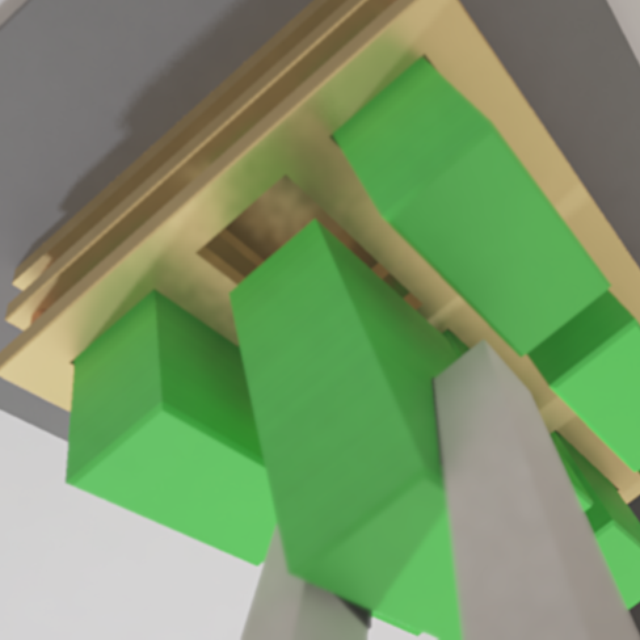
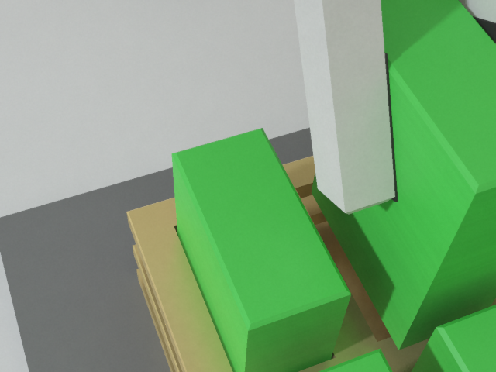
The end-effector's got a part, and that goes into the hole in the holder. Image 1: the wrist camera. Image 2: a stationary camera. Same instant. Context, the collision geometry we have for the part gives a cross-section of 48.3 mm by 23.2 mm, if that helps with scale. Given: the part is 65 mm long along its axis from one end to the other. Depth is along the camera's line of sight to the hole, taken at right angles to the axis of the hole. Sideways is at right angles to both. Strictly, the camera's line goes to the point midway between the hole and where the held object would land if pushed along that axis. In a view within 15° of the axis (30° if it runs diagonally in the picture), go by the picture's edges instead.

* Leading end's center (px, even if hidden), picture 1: (345, 314)
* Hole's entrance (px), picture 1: (318, 280)
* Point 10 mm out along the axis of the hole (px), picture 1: (329, 307)
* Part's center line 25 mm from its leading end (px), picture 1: (378, 393)
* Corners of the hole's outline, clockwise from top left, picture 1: (195, 252), (285, 174), (423, 304), (345, 367)
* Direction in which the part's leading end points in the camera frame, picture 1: [-0.32, -0.52, 0.79]
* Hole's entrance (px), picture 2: (374, 245)
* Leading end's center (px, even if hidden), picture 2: (391, 253)
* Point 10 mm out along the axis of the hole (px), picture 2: (381, 225)
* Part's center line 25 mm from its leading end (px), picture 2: (412, 197)
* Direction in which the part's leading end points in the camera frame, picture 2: [-0.03, 0.59, 0.81]
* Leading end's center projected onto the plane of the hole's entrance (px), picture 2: (386, 266)
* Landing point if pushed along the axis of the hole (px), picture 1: (338, 297)

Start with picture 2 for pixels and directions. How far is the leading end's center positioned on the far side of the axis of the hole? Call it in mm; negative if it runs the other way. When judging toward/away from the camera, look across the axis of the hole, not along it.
-5

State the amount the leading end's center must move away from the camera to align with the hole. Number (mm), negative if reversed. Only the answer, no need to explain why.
5

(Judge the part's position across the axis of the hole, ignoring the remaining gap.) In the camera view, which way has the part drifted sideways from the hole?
To the right

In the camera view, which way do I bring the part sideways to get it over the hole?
To the left
